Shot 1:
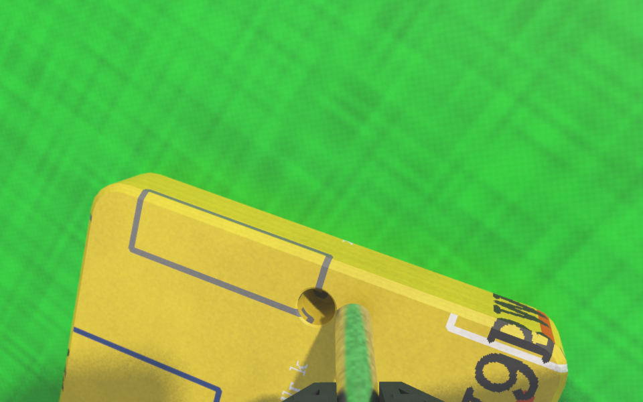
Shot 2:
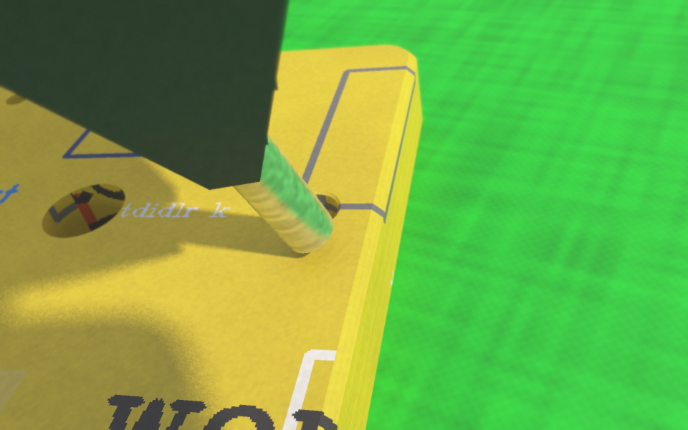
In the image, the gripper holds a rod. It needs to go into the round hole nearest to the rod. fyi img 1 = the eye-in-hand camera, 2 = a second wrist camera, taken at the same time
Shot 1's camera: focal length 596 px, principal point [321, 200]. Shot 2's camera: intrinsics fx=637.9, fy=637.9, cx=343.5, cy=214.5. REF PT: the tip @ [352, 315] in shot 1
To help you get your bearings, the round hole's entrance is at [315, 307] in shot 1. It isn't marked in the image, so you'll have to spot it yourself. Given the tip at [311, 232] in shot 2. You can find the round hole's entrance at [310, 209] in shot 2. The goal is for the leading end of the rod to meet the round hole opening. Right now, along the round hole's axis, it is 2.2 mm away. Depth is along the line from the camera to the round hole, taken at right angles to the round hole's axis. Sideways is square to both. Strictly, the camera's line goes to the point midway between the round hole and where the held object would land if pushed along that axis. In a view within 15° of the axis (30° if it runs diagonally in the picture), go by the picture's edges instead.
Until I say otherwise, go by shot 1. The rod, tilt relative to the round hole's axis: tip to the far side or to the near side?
Near side
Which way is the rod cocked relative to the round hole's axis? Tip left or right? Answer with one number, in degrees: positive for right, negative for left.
-19
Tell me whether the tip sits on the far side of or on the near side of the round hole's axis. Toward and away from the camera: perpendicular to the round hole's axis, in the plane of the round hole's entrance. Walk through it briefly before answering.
Shot 1: tip at [352, 315], round hole at [315, 307]
Shot 2: tip at [311, 232], round hole at [310, 209]
Let g be the gap along the axis, d the offset away from shot 1's camera, and s the offset to the right in shot 1
s ≈ 7.0 mm
In shot 1 it looks -2.8 mm out along the axis: 0.47 g + 0.88 d - 0.05 s = -2.8
In shot 2 it looks -3.1 mm out along the axis: 0.79 g + 0.34 d - 0.51 s = -3.1
Solving: g = 2.3 mm, d = -4.0 mm
So: Near side
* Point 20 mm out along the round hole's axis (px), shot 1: [284, 353]
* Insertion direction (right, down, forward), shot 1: [0.25, -0.22, 0.94]
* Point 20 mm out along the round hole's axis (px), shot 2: [280, 87]
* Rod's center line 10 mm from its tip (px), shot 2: [277, 192]
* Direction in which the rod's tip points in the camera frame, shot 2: [0.38, 0.52, 0.77]
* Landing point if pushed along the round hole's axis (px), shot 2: [314, 245]
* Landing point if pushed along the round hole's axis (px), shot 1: [354, 310]
